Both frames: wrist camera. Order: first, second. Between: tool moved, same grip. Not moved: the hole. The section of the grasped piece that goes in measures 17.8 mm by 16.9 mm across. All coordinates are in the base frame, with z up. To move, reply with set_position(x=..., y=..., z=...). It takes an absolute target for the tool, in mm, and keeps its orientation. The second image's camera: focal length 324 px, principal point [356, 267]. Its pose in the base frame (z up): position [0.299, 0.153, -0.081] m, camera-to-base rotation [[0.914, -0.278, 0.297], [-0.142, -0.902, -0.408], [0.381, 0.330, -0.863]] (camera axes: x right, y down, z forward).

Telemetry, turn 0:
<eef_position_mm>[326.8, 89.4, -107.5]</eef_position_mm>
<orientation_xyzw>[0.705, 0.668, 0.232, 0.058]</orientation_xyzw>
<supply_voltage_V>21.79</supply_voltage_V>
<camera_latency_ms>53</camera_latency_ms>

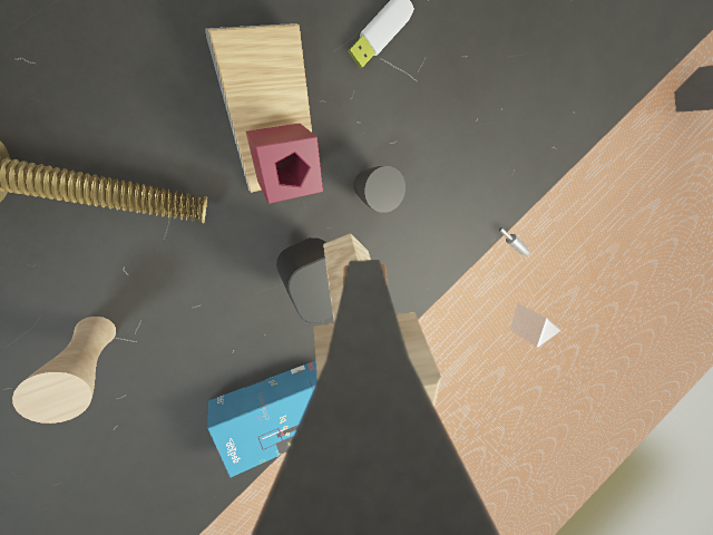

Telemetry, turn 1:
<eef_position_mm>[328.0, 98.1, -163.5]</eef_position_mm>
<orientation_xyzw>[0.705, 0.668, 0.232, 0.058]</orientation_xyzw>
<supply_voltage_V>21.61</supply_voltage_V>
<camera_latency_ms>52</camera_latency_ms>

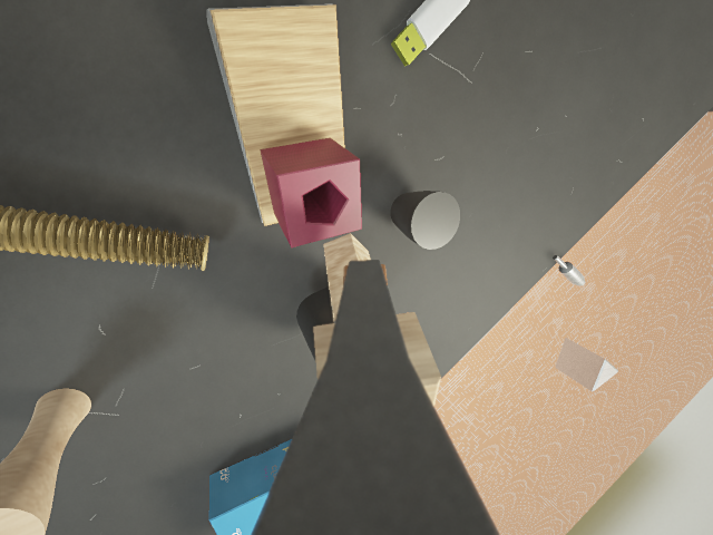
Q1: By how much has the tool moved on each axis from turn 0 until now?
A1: [1.2, 8.7, -56.0]
